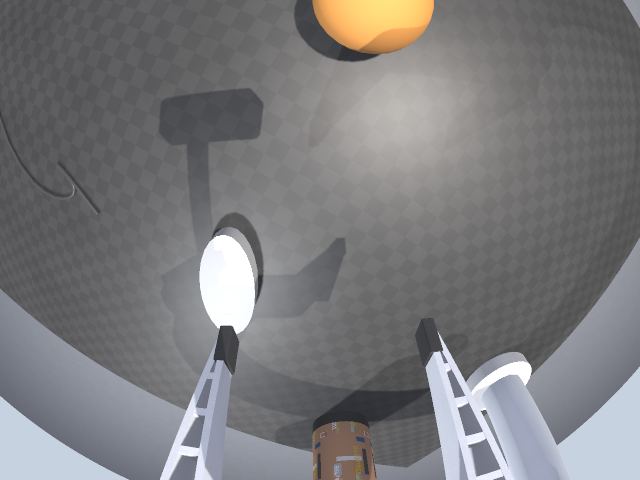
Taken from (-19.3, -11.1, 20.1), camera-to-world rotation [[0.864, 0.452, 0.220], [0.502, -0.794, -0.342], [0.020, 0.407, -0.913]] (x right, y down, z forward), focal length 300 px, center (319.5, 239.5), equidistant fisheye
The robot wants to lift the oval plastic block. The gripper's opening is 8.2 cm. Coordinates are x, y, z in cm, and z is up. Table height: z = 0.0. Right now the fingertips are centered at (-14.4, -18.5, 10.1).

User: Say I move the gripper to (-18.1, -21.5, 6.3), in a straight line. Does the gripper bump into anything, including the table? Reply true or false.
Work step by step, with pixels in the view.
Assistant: Path of the gripper's tip: (327, 333) to (241, 297)
Height above the table: 10.1 cm to 6.3 cm
Nothing is in the way.
Answer: false
